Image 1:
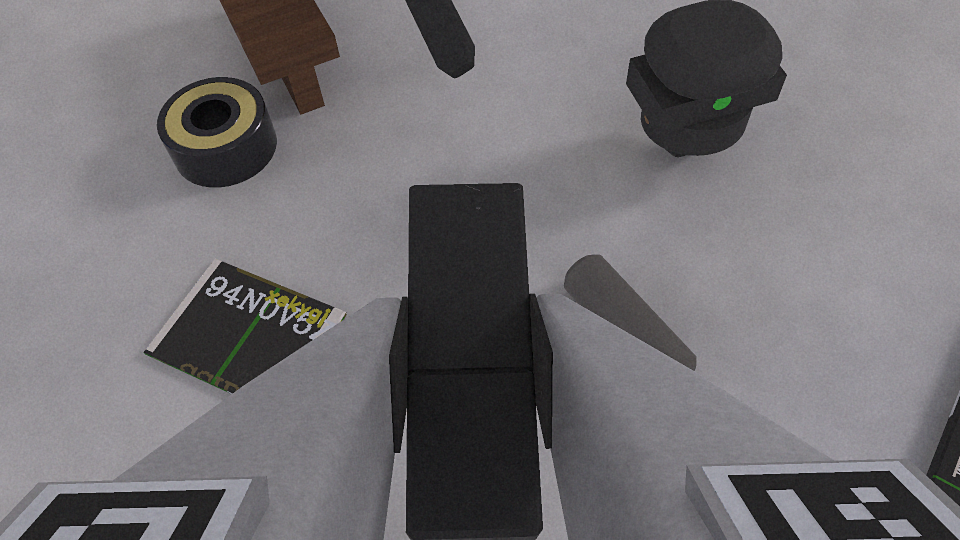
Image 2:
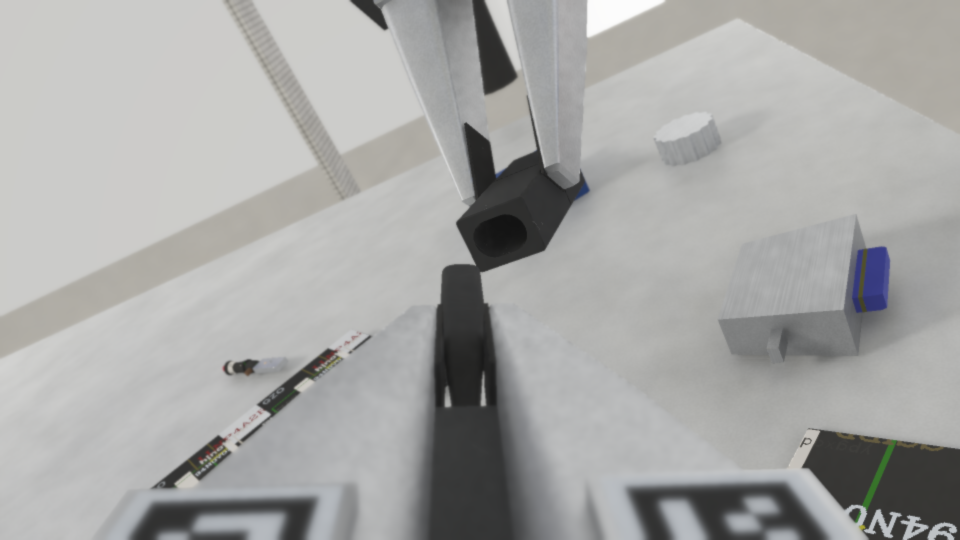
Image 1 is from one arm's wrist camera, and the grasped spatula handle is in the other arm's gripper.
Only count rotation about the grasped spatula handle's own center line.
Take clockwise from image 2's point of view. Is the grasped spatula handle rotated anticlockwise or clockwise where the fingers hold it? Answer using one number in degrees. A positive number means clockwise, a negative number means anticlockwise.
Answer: 0

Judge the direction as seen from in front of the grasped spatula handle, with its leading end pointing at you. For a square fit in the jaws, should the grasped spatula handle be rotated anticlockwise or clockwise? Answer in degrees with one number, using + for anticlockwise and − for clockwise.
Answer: 0
